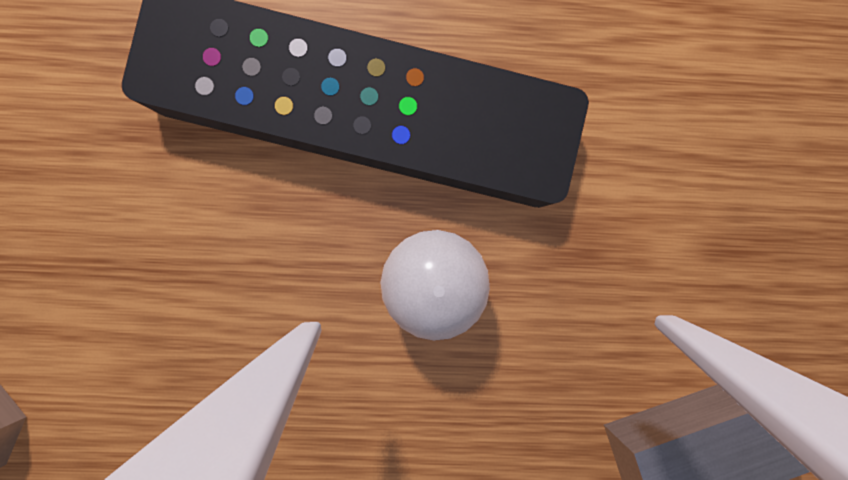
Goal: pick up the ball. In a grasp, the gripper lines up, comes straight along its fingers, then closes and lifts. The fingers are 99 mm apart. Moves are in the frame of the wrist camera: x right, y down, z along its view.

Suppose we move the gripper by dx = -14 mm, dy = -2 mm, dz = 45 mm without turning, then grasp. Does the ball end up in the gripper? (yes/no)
yes
